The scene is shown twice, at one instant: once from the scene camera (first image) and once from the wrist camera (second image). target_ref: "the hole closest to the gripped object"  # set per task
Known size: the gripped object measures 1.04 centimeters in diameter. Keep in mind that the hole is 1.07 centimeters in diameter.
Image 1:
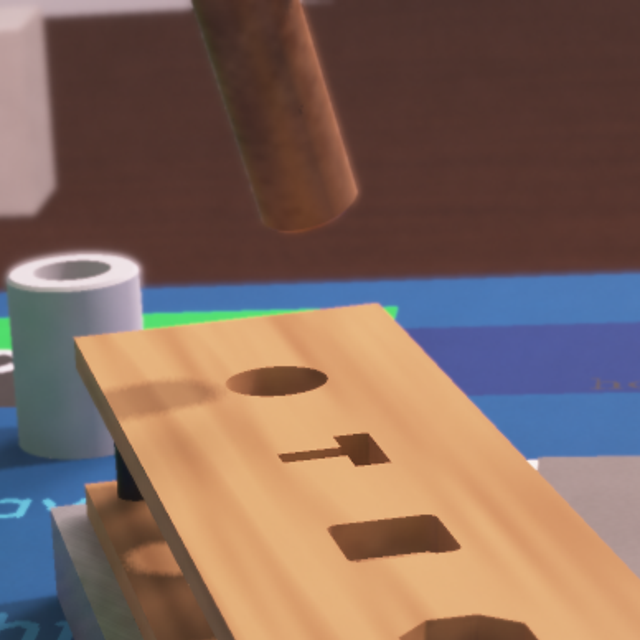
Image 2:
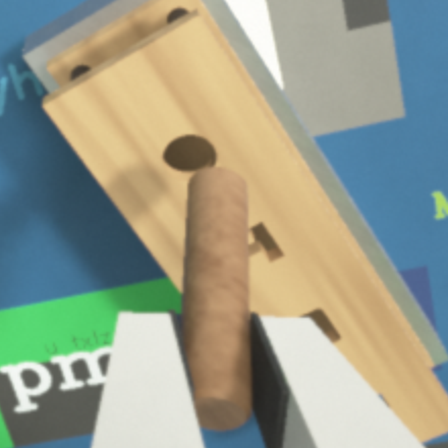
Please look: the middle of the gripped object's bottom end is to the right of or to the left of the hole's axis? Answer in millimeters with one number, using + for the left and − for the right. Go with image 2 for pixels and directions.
-4
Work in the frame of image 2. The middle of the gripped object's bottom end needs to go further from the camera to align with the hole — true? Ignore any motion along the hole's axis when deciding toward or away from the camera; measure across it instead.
Yes
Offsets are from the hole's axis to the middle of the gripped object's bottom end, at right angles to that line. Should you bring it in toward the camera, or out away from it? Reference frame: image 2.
Out away from it
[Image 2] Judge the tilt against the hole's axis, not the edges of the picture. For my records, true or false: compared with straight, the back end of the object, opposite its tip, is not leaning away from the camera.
False
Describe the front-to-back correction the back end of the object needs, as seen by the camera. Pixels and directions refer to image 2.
Leaning toward the camera
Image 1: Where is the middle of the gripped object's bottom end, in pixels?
(310, 211)
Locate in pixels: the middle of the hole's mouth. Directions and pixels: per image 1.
(276, 381)
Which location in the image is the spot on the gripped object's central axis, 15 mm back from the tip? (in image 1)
(271, 83)
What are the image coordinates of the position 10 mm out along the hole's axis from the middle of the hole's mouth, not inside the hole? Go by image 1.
(271, 288)
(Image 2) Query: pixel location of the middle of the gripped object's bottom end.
(217, 184)
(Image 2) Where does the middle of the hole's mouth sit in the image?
(189, 158)
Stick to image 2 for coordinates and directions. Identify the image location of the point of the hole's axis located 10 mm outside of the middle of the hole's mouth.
(195, 186)
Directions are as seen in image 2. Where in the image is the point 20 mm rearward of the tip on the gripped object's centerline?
(215, 280)
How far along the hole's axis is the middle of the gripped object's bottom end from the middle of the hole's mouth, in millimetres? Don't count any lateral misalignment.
17 mm
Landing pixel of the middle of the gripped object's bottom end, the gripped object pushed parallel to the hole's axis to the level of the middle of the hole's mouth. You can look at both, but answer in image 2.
(204, 136)
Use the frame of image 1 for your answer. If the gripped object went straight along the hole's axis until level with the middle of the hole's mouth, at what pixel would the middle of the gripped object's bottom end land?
(317, 368)
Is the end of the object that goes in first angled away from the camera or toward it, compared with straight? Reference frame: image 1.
away
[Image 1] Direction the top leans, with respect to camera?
Toward the camera.
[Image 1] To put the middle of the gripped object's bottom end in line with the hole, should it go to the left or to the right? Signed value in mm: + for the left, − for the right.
4
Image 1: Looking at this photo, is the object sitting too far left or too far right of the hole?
It's sitting too far right.
